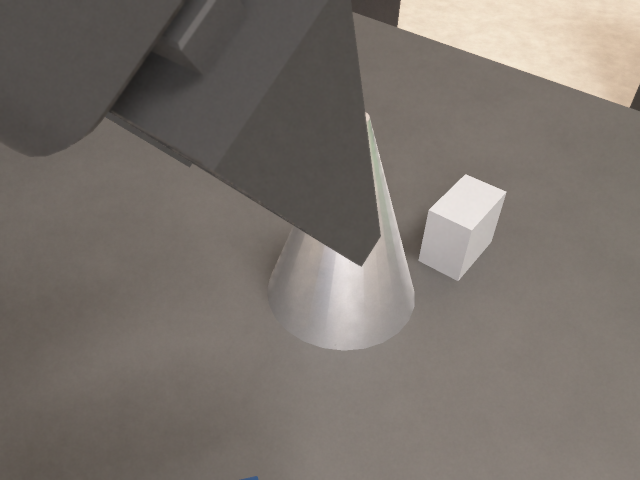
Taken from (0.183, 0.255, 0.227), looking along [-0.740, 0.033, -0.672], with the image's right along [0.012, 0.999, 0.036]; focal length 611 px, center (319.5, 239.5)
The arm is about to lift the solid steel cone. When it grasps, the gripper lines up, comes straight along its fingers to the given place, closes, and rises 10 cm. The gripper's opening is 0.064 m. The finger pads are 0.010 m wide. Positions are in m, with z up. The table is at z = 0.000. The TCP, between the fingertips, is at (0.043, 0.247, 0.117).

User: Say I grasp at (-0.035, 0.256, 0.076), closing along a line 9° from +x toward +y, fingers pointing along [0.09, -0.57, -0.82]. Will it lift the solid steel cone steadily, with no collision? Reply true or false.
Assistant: false
